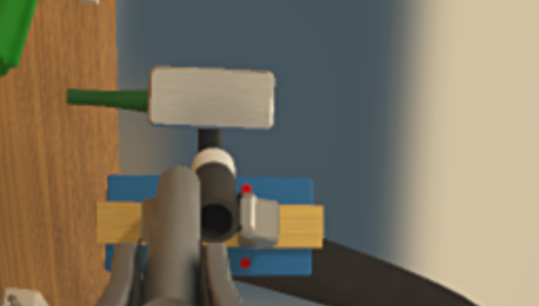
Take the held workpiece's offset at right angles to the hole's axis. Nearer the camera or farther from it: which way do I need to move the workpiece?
Farther from it.
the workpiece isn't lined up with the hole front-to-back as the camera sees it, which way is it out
forward, toward the camera
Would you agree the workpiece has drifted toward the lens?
Yes
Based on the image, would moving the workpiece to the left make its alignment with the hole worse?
Yes
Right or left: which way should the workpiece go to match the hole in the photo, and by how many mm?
Right, 10.2 mm
